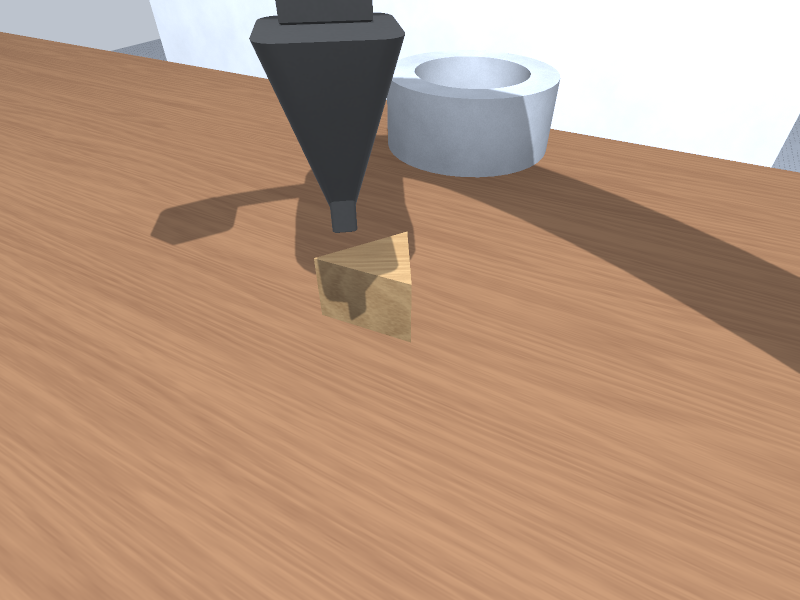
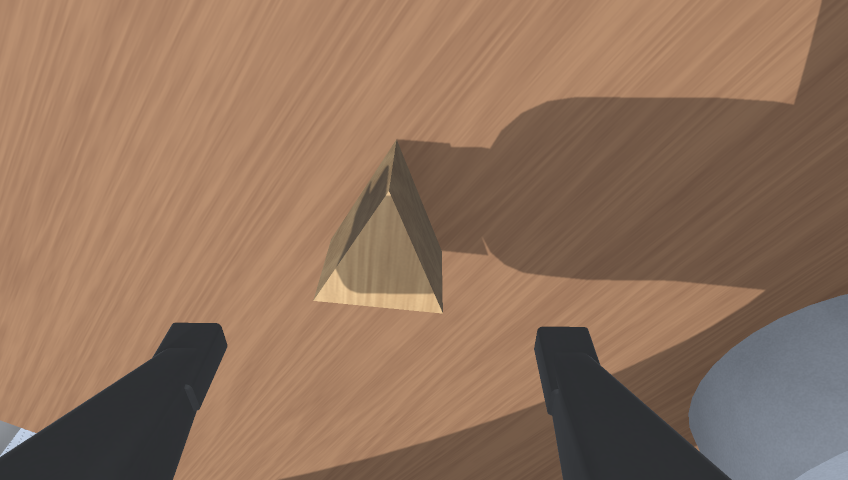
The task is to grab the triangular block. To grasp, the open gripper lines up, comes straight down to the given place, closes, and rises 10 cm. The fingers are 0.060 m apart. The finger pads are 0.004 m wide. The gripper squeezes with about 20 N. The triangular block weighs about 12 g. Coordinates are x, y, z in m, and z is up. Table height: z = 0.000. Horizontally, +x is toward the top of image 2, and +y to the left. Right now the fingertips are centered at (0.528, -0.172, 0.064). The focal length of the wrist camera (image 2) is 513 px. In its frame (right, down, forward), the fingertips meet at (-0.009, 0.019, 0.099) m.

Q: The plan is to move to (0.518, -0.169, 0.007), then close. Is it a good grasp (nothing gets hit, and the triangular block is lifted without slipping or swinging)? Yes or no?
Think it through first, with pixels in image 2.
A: Open fingertips: (288, 218) and (491, 219)
Their height above the table: 0.007 m
Way in: clear.
The fingers overlap it by 0.022 m from their tips.
Width at the pads: 0.024 m
Once gripped, the pads press on it about 25° from head-on.
Weight: about 12 g
Center of mass: (386, 240), 0.003 m horizontally from the middle of where it's gripped
The pads can hold that.
Answer: Yes
